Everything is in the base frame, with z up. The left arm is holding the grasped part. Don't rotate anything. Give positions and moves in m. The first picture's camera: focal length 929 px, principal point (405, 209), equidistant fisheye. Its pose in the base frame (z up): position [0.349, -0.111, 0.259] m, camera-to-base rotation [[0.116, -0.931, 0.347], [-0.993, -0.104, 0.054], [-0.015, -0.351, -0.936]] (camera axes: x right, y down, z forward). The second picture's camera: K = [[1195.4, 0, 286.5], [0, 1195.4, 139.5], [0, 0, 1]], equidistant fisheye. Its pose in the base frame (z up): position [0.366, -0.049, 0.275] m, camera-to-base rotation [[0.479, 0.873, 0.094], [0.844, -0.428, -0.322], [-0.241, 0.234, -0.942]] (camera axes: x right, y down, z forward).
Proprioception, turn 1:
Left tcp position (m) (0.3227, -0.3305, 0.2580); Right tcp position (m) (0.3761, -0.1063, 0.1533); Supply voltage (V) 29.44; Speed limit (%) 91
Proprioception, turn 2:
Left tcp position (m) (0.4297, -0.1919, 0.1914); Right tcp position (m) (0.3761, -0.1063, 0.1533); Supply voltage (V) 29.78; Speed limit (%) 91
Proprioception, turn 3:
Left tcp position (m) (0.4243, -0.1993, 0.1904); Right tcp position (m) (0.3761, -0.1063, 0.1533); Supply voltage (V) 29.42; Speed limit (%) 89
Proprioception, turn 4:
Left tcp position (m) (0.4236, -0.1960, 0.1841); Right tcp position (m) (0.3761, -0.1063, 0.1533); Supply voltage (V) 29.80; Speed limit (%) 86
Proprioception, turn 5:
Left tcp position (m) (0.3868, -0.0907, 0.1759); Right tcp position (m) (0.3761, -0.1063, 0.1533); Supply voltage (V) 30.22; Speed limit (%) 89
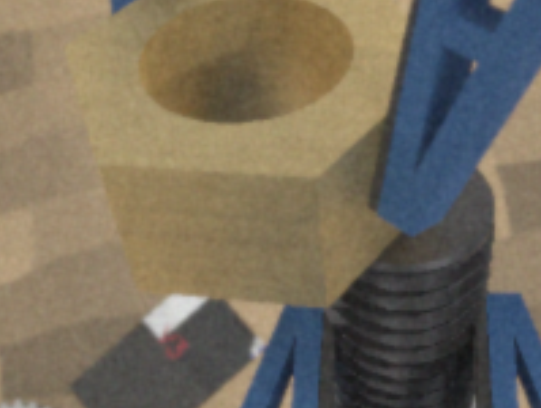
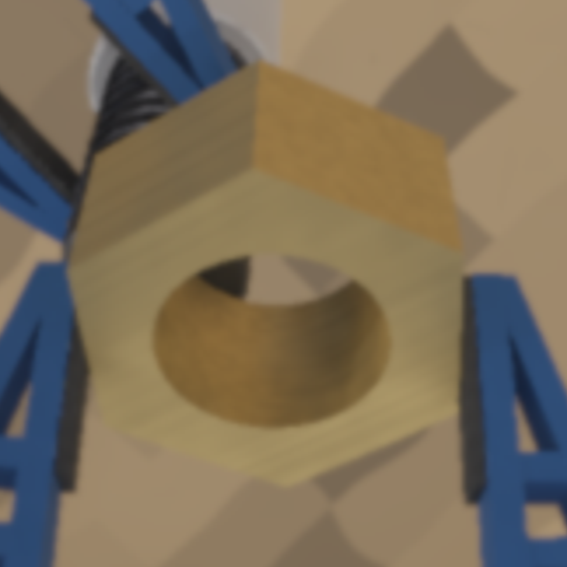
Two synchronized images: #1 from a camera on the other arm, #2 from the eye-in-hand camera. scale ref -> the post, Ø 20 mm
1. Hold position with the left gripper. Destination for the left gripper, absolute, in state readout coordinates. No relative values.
(0.3868, -0.0907, 0.1759)
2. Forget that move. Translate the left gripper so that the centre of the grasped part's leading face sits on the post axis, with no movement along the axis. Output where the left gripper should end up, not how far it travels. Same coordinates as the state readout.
(0.3872, -0.1057, 0.1761)
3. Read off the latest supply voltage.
30.22 V
